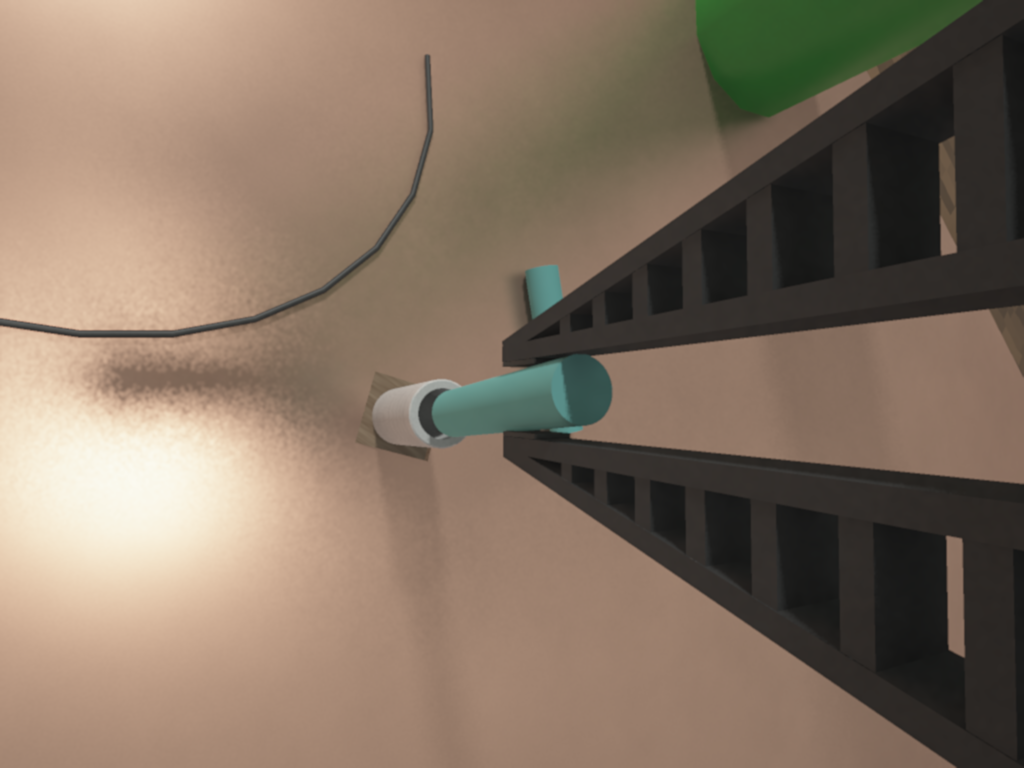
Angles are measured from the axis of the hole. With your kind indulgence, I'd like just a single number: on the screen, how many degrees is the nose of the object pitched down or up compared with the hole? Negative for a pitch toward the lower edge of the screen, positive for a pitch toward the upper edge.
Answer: -2°
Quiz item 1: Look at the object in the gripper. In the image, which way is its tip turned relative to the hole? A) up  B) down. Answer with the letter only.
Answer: B
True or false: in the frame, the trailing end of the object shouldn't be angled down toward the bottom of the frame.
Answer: False
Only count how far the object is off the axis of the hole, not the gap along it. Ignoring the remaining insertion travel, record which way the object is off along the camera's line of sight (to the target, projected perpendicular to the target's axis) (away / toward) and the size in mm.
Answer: Away, 1.1 mm
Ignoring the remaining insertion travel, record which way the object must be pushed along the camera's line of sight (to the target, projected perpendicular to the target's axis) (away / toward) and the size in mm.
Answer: Toward, 1.1 mm
